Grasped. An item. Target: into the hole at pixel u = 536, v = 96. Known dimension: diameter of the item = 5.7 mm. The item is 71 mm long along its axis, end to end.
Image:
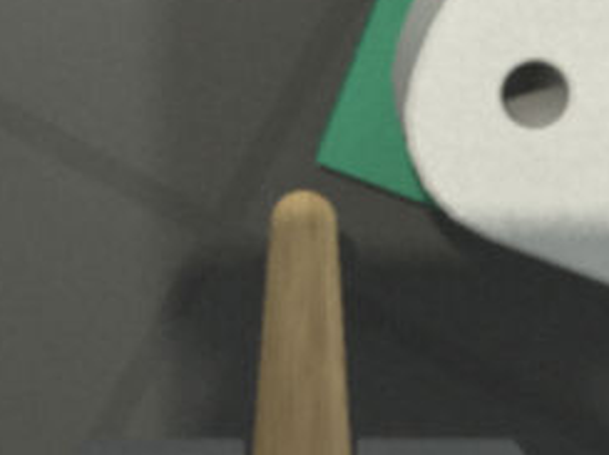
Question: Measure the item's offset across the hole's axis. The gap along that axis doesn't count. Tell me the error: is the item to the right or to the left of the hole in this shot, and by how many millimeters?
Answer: To the left, 20.2 millimeters

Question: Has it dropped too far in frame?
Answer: Yes

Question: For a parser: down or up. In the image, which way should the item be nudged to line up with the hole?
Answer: up

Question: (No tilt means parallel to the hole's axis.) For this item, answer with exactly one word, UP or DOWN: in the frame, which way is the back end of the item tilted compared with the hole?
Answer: DOWN

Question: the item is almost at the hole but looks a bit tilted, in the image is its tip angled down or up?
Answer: its tip is angled up.

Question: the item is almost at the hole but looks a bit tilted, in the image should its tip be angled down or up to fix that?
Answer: its tip should be angled down.
